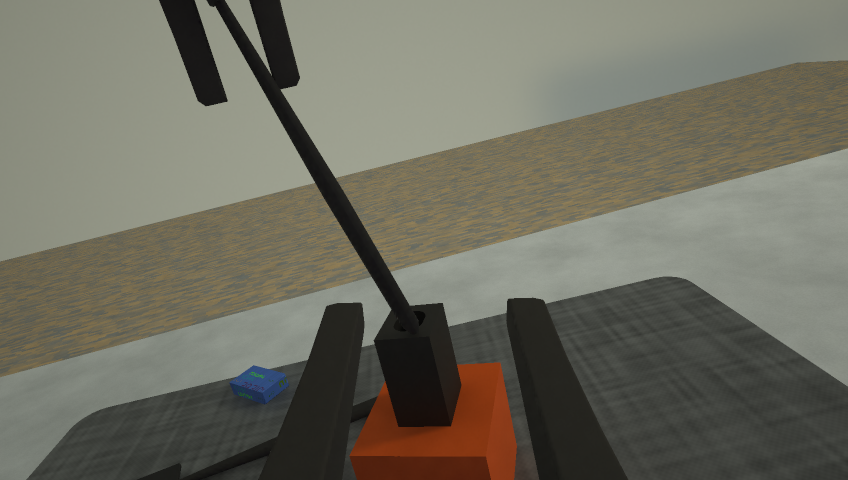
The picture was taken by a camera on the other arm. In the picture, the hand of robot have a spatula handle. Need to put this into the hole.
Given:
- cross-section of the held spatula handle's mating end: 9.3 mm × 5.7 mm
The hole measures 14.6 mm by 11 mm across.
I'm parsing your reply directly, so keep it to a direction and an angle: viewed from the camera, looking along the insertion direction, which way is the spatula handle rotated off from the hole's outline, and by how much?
counterclockwise 36°
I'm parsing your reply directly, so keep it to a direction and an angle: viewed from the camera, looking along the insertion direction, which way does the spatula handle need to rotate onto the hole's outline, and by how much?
clockwise 36°
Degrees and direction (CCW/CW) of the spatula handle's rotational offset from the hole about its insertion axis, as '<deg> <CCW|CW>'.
36 CCW
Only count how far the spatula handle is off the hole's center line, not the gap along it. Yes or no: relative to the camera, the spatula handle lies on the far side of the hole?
No
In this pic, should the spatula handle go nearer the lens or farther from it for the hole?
Farther
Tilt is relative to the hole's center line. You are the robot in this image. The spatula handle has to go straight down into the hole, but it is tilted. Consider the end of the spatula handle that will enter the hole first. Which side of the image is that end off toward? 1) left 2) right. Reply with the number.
2
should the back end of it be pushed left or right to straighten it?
right
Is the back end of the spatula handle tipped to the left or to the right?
left
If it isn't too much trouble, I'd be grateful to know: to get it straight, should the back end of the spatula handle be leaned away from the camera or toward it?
Away
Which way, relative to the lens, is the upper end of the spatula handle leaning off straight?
Toward the lens
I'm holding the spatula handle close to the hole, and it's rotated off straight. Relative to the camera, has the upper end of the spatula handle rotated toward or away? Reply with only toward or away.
toward
